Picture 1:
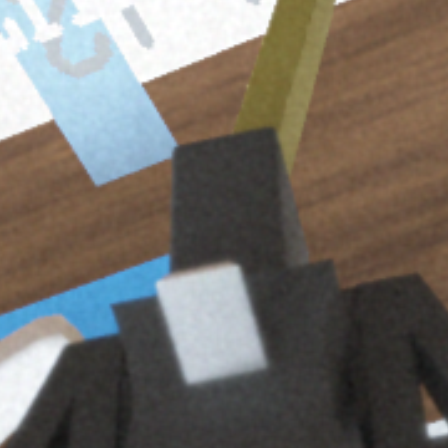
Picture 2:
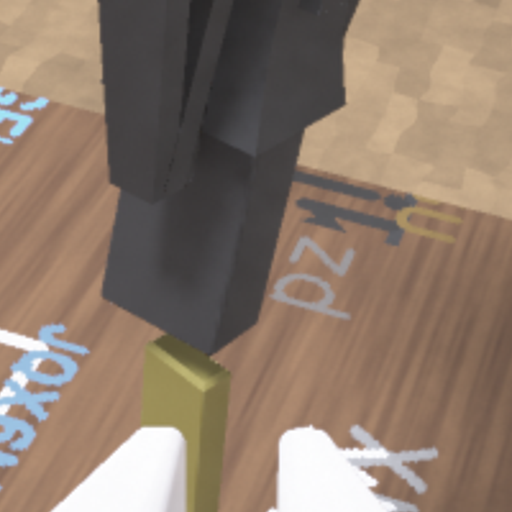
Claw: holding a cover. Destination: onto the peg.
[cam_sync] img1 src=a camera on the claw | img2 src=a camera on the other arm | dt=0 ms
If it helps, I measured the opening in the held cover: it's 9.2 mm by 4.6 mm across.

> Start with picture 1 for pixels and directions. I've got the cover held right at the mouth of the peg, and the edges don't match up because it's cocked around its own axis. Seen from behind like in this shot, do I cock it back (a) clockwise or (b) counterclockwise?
a

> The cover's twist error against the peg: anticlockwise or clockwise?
The twist error is anticlockwise.

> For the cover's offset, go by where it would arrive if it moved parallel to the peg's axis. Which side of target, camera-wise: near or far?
Near.

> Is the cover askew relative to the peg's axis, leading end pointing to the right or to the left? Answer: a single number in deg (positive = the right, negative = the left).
-9.6

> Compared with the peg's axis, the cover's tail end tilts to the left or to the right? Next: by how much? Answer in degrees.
9.6° right

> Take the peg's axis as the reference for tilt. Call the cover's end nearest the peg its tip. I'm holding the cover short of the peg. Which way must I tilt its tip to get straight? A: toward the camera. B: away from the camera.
A

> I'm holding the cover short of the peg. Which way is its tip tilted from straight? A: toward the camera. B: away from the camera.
B

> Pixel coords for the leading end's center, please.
[241, 202]

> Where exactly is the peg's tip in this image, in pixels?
[252, 188]

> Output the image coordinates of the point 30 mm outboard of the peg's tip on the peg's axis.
[189, 402]

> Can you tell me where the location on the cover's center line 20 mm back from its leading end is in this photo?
[246, 343]

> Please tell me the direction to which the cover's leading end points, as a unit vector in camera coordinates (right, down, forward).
[-0.06, -0.58, 0.81]

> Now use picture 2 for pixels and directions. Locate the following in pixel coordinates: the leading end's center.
[179, 310]

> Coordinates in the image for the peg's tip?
[188, 355]

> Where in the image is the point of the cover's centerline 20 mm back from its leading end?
[218, 128]

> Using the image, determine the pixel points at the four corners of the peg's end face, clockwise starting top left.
[148, 341], [173, 327], [228, 369], [203, 384]

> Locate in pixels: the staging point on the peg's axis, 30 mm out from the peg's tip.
[207, 97]

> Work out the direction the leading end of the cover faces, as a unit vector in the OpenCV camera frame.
[-0.20, 0.86, 0.48]

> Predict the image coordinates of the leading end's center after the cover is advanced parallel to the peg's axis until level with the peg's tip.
[176, 347]

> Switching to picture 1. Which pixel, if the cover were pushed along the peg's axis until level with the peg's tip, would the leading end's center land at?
[250, 172]
